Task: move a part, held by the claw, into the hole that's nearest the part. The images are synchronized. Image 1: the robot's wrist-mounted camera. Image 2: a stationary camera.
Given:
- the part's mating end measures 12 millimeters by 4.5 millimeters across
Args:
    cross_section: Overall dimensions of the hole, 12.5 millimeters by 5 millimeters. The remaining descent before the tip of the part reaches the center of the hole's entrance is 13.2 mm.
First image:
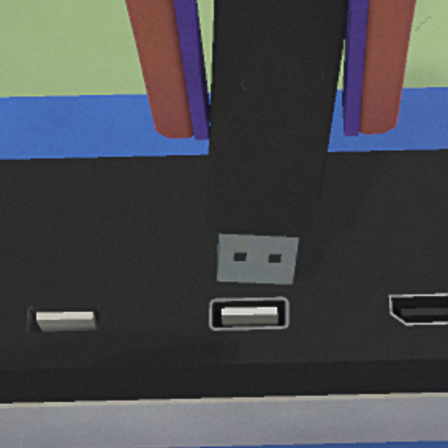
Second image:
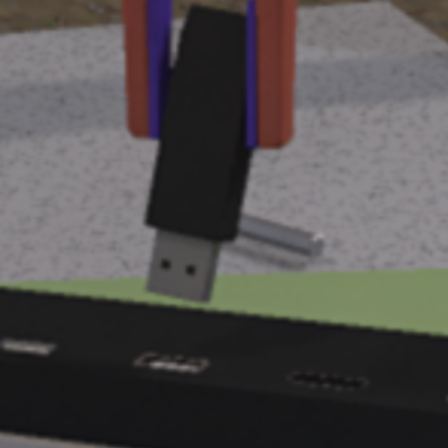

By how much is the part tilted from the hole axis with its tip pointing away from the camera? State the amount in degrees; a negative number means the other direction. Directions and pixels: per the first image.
-16
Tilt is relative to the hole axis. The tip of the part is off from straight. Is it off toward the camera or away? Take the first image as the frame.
toward
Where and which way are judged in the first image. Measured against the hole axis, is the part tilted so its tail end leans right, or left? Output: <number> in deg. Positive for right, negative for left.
8
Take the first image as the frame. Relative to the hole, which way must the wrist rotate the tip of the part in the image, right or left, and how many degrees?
Right, 8 degrees
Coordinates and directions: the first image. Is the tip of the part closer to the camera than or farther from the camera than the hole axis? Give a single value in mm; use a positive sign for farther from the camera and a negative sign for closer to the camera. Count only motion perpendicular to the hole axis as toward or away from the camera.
0.2
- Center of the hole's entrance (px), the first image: [249, 313]
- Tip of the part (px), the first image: [254, 273]
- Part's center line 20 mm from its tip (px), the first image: [264, 173]
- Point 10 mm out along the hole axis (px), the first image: [246, 285]
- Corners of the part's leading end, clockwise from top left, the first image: [217, 262], [292, 265], [293, 285], [216, 282]
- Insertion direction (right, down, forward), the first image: [0.00, 0.42, 0.91]
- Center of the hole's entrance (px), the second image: [171, 363]
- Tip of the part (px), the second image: [177, 297]
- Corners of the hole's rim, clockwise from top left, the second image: [136, 363], [147, 355], [206, 362], [195, 370]
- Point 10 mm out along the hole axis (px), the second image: [169, 313]
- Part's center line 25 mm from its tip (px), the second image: [202, 165]
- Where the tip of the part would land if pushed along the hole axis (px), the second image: [179, 363]
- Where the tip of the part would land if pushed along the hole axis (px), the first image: [258, 311]
